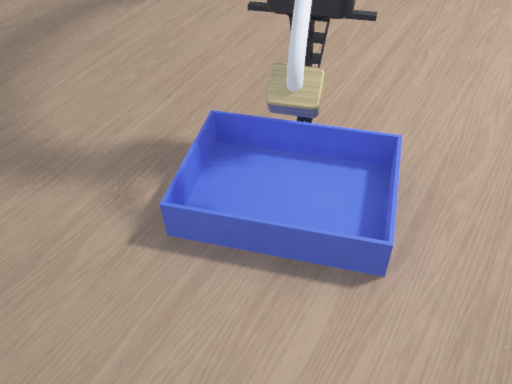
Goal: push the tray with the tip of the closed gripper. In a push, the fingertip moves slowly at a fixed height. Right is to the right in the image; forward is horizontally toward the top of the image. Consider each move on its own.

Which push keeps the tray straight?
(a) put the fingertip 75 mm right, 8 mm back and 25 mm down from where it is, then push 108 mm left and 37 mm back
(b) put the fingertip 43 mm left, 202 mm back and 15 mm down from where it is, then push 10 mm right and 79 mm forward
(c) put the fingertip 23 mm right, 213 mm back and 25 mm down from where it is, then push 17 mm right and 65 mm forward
(b)

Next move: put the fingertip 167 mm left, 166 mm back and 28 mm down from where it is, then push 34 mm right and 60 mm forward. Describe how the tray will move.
It slides, and turns clockwise by about 15° (seen from above).

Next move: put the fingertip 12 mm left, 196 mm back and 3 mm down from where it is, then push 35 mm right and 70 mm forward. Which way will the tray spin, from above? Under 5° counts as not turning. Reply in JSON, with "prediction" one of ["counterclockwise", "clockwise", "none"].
{"prediction": "counterclockwise"}
